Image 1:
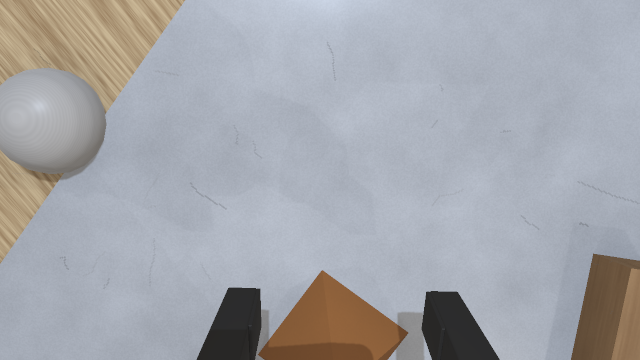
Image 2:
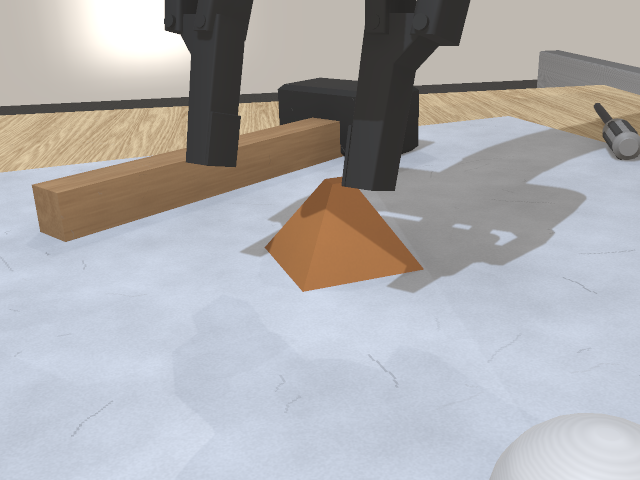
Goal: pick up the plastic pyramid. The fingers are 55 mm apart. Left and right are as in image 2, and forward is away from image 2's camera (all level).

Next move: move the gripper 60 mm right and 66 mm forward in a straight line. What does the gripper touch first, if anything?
Nothing
